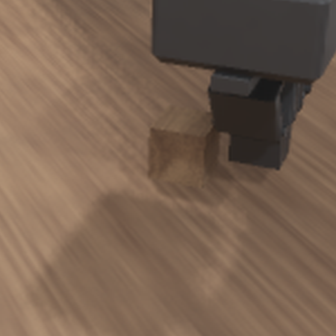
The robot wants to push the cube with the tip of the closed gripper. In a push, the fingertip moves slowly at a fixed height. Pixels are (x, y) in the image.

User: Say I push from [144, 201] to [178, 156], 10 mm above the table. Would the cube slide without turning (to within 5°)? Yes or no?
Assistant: Yes
